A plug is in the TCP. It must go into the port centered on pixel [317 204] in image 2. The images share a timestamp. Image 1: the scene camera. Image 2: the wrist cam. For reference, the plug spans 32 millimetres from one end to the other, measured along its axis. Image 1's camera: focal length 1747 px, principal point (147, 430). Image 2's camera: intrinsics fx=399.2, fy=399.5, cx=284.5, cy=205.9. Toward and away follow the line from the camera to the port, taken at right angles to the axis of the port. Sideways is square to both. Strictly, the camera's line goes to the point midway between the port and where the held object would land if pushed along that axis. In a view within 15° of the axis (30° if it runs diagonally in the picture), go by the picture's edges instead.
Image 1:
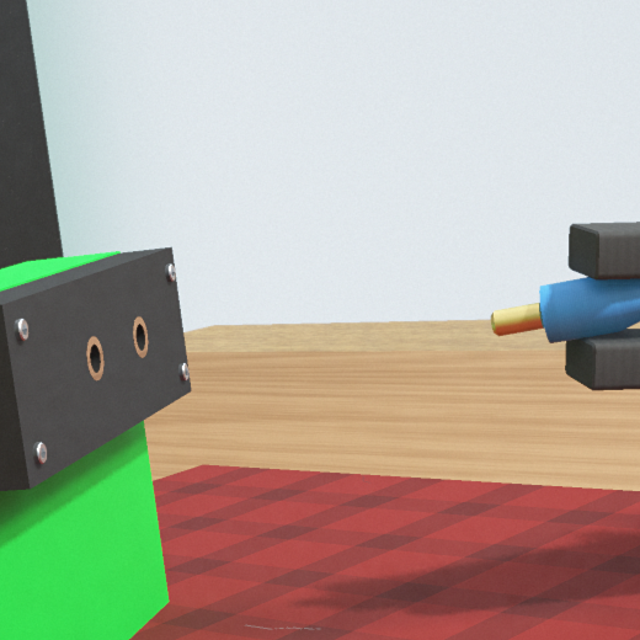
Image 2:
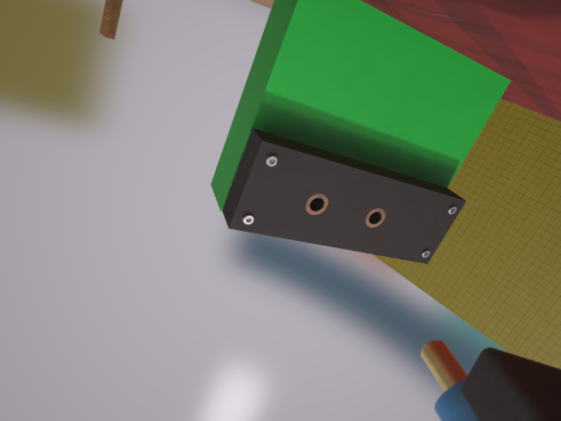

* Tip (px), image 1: (492, 324)
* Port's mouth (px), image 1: (140, 337)
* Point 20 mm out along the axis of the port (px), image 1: (227, 328)
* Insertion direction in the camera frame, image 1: [-0.94, 0.07, 0.34]
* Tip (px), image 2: (430, 345)
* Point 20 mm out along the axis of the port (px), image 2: (339, 232)
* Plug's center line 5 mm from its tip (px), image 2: (444, 366)
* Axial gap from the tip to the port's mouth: 74.8 mm
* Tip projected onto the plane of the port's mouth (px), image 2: (303, 187)
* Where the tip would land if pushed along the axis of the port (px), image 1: (156, 355)
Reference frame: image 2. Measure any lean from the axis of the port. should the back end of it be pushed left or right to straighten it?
right
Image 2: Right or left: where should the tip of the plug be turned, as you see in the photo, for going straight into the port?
left
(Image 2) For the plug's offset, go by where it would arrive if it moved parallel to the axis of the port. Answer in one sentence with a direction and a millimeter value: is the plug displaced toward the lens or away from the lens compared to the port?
It is displaced 10.0 mm toward the lens.
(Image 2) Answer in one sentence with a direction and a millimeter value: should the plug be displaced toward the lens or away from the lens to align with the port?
It should be displaced 10.0 mm away from the lens.
